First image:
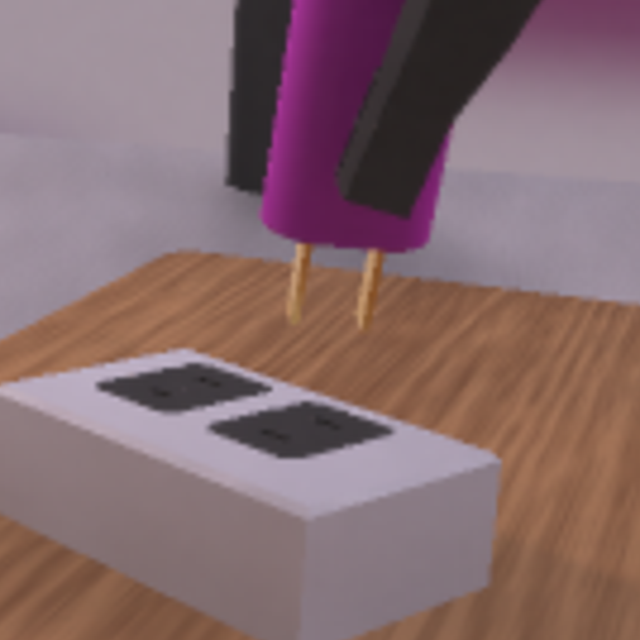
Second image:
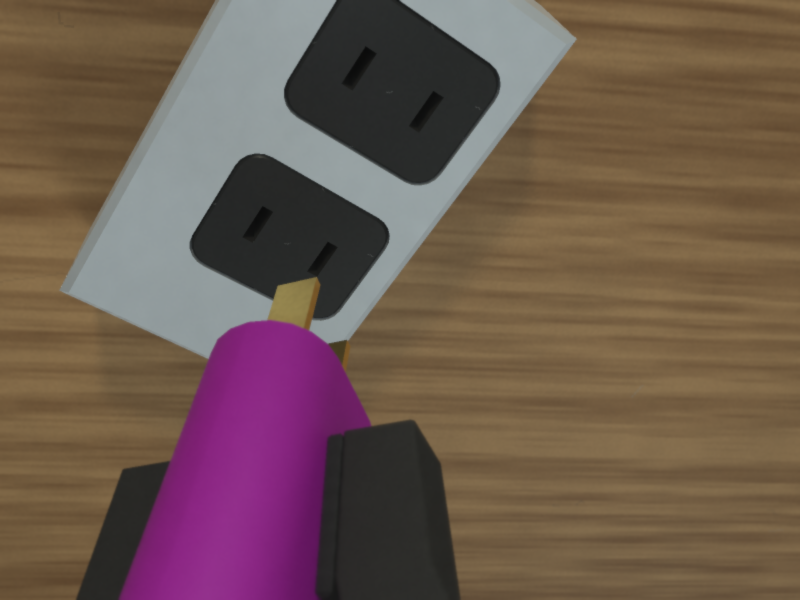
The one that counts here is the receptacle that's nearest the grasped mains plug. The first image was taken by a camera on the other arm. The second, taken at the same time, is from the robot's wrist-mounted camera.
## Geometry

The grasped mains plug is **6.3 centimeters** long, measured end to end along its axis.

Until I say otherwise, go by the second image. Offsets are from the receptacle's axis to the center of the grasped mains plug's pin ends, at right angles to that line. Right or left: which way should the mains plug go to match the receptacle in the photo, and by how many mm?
Left, 4.1 mm
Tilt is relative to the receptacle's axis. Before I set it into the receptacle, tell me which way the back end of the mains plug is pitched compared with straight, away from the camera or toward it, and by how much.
Away from the camera by 8°
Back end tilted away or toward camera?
away
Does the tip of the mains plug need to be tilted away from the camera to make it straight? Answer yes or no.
yes
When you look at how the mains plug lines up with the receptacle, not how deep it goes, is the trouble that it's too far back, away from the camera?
Yes
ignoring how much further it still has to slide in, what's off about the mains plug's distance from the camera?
it's too far
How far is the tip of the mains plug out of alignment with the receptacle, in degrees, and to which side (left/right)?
9 degrees, right
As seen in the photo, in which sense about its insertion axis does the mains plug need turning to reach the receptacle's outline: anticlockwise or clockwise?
anticlockwise
